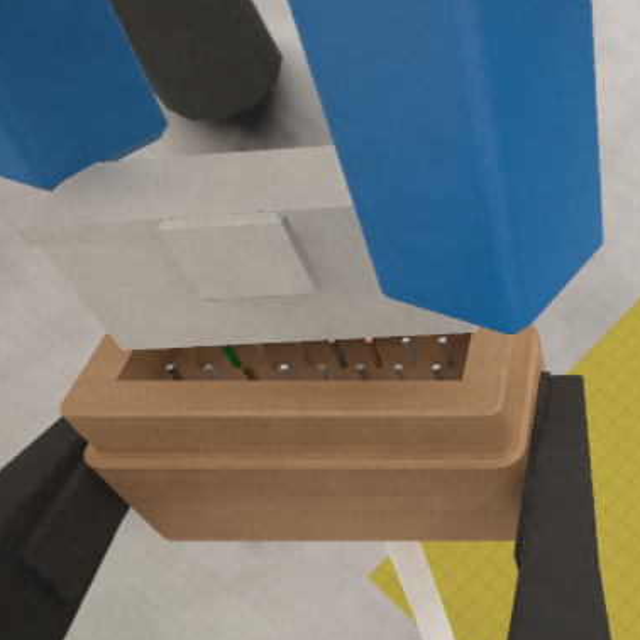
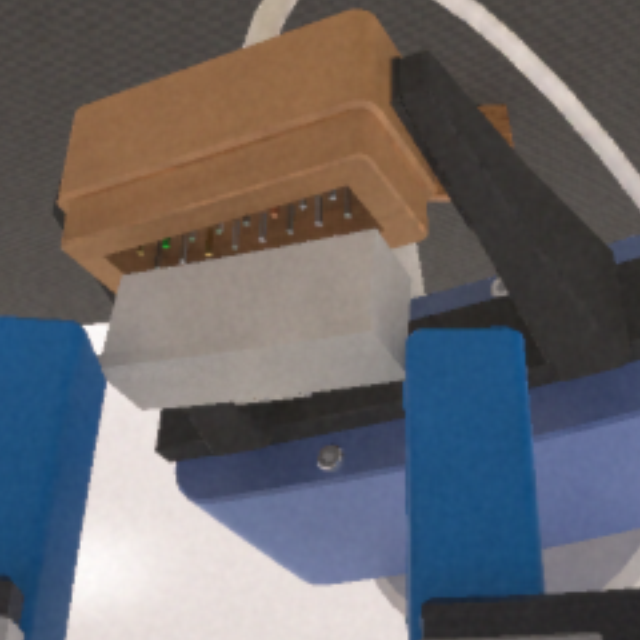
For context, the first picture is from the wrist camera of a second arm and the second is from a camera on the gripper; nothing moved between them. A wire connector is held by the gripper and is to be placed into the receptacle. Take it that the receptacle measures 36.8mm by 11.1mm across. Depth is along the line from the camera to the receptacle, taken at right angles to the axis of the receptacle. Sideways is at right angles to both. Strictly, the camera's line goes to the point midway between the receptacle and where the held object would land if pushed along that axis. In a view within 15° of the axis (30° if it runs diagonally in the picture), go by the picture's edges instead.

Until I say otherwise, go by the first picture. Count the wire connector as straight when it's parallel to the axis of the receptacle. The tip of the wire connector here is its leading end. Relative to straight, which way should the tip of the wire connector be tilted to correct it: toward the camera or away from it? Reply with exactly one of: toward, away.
away
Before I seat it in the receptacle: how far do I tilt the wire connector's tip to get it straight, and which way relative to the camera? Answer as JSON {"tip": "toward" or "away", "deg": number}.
{"tip": "away", "deg": 6}
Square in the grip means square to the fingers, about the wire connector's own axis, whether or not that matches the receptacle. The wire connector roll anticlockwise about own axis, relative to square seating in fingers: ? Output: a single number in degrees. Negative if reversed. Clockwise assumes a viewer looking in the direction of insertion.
24
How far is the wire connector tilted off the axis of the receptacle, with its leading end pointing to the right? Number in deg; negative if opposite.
2
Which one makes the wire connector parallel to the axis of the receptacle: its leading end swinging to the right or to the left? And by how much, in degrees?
Left, 2°
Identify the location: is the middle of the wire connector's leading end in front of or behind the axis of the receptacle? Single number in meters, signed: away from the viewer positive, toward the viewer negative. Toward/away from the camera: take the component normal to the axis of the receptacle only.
-0.0021
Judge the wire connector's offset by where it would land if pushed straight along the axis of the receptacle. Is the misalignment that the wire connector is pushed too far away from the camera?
No
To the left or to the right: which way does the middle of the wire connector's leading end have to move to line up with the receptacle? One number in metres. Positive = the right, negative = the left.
-0.0025
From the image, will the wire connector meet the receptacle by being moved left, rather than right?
Yes
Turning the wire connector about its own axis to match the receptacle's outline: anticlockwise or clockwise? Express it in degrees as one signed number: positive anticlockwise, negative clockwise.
1
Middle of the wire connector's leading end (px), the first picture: (314, 309)
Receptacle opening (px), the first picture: (303, 343)
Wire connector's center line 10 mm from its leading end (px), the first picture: (270, 225)
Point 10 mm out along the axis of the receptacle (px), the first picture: (267, 272)
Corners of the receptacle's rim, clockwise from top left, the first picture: (157, 309), (476, 309), (462, 380), (115, 380)
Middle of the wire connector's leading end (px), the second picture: (262, 276)
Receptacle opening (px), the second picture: (239, 245)
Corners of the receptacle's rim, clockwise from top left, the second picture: (102, 256), (347, 185), (385, 231), (148, 295)
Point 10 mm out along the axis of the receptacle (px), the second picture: (236, 310)
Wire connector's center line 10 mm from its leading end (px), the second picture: (250, 343)
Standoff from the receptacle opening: 0.0055 m
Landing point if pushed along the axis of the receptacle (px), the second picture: (263, 241)
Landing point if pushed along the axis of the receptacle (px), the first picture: (332, 346)
